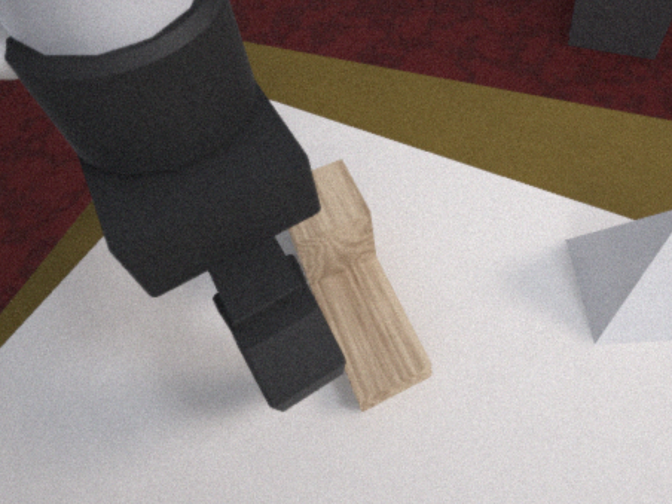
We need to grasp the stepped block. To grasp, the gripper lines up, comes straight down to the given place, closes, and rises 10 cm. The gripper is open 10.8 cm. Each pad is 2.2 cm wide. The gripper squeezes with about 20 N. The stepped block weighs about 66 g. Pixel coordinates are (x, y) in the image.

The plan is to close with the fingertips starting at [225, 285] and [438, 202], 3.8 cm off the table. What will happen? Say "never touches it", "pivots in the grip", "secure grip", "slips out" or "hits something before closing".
secure grip
